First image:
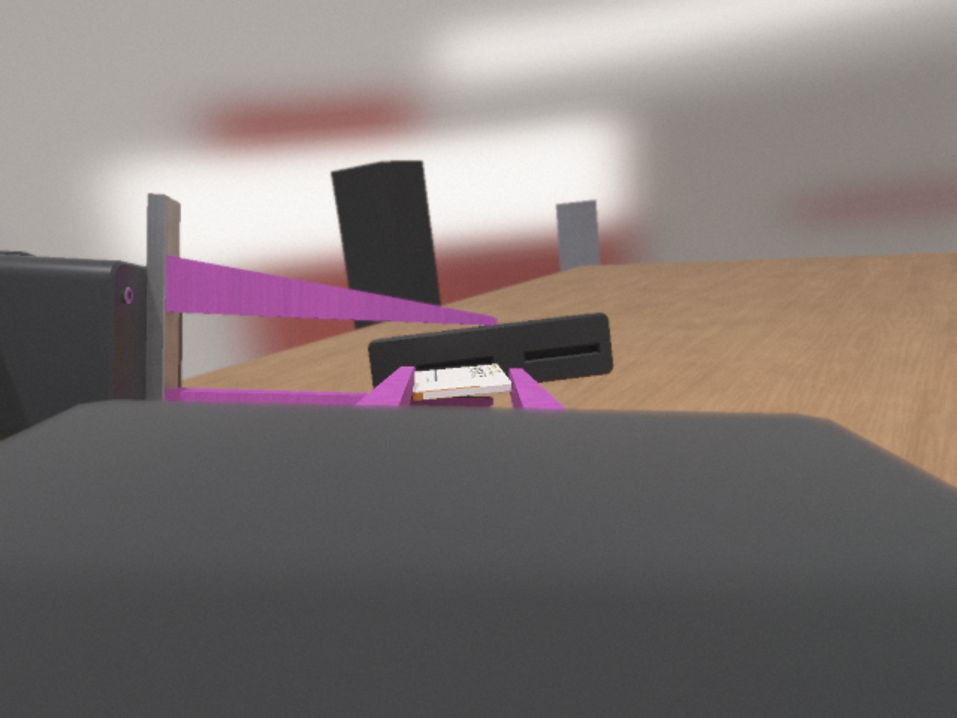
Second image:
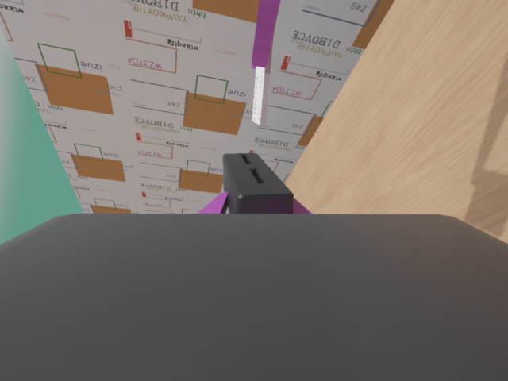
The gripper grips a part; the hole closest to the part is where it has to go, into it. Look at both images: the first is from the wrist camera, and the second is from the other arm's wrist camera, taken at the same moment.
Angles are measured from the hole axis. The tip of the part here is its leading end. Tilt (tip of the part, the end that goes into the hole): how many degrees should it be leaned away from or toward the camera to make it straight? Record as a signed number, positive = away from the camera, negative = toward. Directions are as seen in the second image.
2°

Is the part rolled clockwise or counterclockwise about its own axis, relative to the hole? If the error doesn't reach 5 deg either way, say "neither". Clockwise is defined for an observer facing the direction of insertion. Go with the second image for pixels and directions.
neither

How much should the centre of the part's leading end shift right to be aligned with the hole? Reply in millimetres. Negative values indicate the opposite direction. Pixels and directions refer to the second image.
0.0

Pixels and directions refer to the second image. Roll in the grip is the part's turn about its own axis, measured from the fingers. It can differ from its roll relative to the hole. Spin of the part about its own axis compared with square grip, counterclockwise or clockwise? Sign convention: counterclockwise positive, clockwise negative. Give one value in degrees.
6
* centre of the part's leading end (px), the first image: (456, 371)
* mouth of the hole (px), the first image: (454, 365)
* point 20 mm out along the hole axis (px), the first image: (456, 370)
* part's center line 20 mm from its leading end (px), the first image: (460, 383)
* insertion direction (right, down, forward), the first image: [-0.06, -0.06, 1.00]
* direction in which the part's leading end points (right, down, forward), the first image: [-0.08, -0.13, 0.99]
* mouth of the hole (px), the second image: (257, 175)
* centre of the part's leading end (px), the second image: (258, 123)
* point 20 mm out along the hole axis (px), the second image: (258, 128)
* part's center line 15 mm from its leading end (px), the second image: (261, 85)
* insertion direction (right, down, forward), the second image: [-0.01, 0.96, 0.29]
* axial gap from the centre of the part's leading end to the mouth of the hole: 21.8 mm
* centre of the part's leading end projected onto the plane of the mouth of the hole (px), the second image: (257, 175)
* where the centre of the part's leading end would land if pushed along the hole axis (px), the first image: (455, 366)

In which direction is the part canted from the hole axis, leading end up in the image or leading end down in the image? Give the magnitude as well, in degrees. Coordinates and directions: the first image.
up, 4 deg

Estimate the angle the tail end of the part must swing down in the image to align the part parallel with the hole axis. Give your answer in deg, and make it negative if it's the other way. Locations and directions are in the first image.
-4
